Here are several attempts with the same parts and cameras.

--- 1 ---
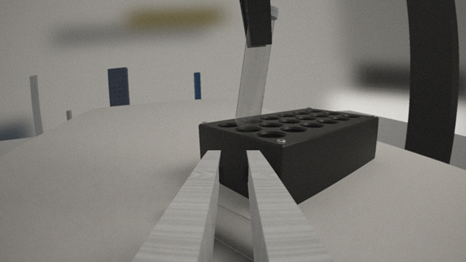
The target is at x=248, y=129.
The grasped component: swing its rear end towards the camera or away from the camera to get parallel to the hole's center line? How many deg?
2° away
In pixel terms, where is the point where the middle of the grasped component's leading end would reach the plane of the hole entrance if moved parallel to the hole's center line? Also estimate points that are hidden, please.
x=246, y=133

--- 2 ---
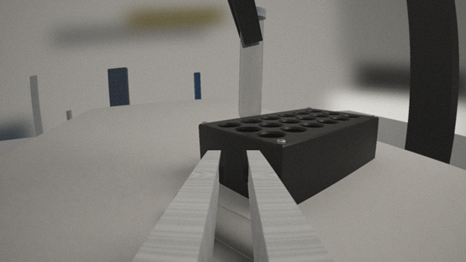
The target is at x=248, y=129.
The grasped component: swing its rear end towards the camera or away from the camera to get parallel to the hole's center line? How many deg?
1° away
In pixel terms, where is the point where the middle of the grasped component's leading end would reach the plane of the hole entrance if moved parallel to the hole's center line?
x=249, y=128

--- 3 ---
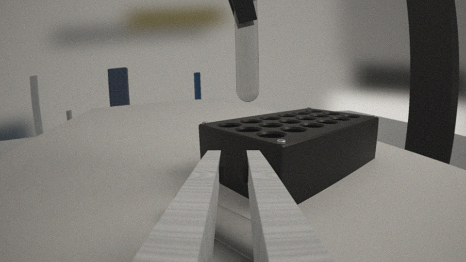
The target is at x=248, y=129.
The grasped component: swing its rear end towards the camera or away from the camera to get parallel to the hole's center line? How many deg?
2° away
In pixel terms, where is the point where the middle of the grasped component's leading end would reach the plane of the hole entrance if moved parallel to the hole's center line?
x=248, y=128

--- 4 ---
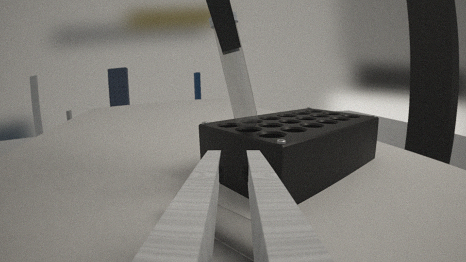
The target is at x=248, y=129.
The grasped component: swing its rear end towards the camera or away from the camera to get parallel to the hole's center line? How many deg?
1° away
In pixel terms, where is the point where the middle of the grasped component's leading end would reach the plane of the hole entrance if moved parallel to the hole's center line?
x=248, y=129

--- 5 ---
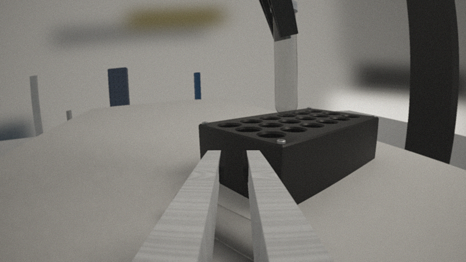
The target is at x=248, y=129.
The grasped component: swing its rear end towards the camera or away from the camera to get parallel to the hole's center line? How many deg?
0°
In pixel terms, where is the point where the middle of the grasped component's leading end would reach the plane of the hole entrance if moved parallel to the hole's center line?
x=285, y=128

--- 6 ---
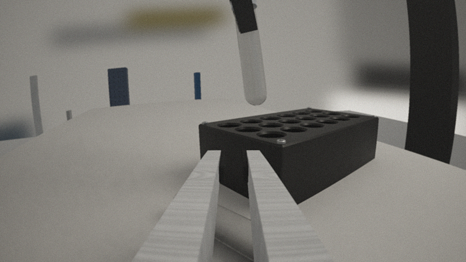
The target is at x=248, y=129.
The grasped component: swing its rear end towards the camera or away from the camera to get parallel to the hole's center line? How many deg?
7° towards
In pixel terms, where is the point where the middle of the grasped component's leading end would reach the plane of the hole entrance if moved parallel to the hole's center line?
x=257, y=127
